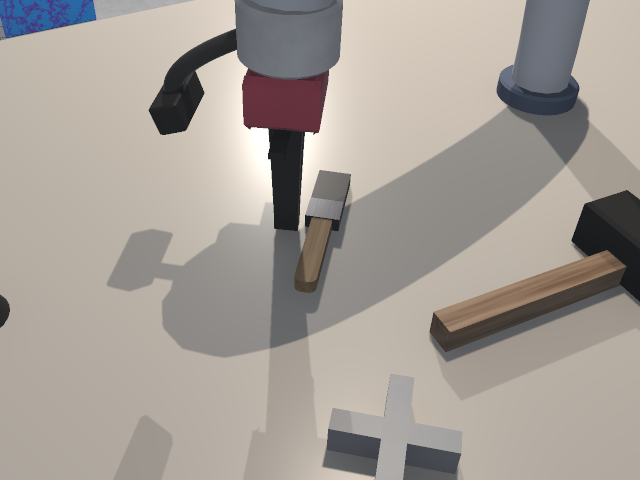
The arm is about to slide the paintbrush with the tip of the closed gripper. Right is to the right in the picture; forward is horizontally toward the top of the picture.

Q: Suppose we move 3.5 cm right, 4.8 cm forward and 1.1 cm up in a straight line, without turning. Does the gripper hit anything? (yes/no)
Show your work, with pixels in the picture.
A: Path of the gripper's tip: (286, 224) to (326, 183)
Height above the table: 0.5 cm to 1.6 cm
After 1.0 cm, a finger hits the paintbrush at (305, 215).
Answer: yes
